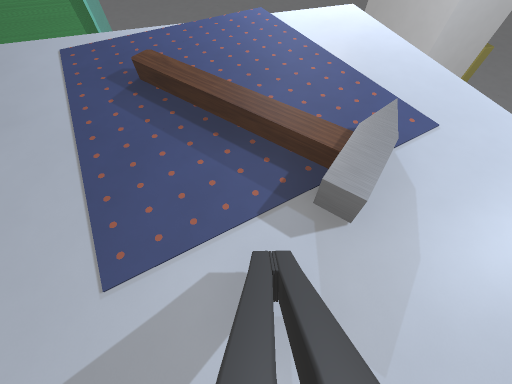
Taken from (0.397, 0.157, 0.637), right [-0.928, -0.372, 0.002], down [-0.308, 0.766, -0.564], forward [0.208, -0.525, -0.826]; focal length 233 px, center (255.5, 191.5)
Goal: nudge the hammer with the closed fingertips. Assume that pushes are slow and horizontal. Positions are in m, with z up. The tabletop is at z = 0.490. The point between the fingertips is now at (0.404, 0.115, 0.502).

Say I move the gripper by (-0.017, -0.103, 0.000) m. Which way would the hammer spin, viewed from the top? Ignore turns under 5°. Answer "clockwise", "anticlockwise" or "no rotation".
no rotation

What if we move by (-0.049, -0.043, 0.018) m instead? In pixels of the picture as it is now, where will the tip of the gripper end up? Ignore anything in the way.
(380, 216)

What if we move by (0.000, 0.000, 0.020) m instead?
(273, 252)

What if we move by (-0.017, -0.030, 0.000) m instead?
(313, 230)
